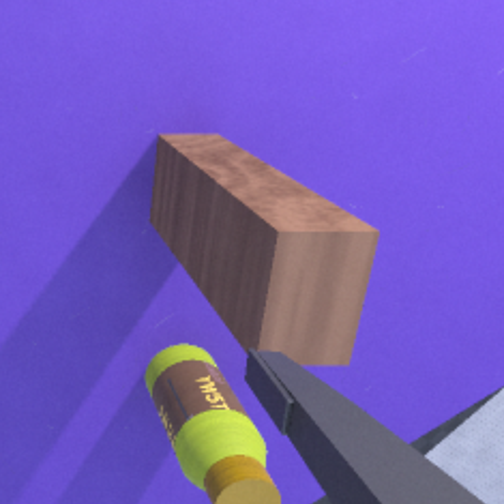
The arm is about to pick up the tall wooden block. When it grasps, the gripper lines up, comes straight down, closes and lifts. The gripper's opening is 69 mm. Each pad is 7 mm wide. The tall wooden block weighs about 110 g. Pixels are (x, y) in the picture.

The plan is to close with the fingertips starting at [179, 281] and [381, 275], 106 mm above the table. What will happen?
It's held firmly, and lifts cleanly.
